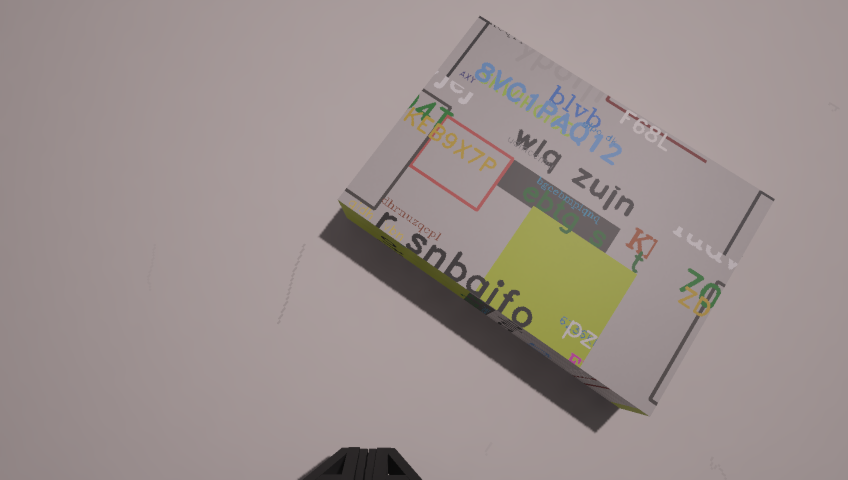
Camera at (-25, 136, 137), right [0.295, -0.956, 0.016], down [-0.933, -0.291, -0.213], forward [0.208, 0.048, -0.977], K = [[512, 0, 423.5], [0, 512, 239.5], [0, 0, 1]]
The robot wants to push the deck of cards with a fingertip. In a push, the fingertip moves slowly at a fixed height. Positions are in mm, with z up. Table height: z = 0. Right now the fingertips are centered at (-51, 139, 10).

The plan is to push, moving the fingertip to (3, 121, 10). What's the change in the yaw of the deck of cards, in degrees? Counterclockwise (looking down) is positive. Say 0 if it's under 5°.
0

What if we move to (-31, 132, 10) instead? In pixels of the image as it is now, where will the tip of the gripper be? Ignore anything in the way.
(423, 381)

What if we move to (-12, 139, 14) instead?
(418, 296)
